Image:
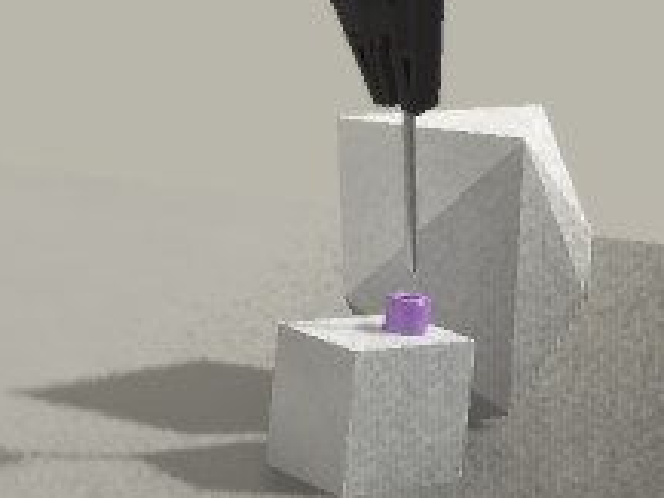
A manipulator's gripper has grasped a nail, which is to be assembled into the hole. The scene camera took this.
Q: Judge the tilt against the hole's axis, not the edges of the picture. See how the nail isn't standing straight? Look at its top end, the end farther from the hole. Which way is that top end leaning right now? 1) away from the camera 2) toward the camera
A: 2

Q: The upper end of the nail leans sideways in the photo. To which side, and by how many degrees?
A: Left, 7°

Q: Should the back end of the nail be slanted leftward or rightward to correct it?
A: It should be slanted rightward.

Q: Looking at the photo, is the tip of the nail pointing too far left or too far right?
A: It's pointing too far right.
